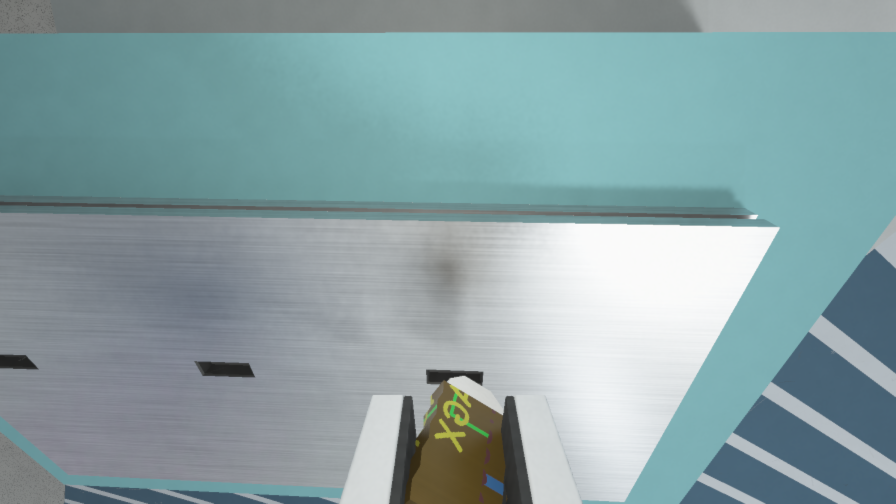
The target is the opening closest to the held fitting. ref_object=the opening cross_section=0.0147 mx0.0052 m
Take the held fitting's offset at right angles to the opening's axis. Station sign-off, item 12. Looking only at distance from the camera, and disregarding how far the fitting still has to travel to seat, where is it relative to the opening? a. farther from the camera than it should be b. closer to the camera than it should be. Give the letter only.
b

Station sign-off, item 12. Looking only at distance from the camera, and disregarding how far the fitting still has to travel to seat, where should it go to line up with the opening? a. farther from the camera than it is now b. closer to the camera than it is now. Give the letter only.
a

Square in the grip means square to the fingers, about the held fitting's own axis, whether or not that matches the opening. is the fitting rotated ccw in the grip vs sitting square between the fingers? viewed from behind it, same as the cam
no

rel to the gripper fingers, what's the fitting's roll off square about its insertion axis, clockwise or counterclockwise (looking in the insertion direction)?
clockwise

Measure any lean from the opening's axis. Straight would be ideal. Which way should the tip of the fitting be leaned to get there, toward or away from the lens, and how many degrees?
Toward the lens, 5°

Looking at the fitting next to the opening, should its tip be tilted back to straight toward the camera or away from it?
Its tip should be tilted back toward the camera.

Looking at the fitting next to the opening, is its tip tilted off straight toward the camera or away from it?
Its tip is tilted off away from the camera.

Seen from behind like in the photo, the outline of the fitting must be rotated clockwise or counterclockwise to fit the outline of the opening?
counterclockwise

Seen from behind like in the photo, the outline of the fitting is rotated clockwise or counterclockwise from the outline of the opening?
clockwise

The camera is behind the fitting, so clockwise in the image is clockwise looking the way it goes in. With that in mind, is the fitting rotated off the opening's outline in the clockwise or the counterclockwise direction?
It's rotated off in the clockwise direction.

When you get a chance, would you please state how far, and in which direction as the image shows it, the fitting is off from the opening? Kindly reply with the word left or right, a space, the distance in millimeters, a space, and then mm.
right 5.1 mm

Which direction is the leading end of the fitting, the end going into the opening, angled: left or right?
right
